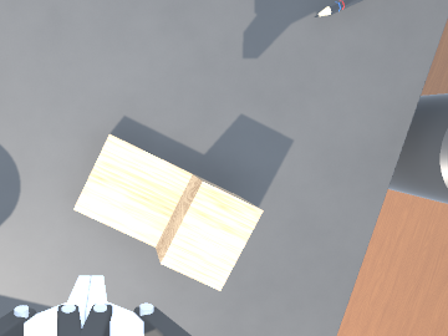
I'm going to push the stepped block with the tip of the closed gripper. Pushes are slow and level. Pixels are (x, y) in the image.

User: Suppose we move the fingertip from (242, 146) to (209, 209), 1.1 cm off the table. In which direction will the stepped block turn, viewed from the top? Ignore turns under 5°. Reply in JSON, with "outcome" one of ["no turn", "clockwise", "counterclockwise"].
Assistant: {"outcome": "clockwise"}
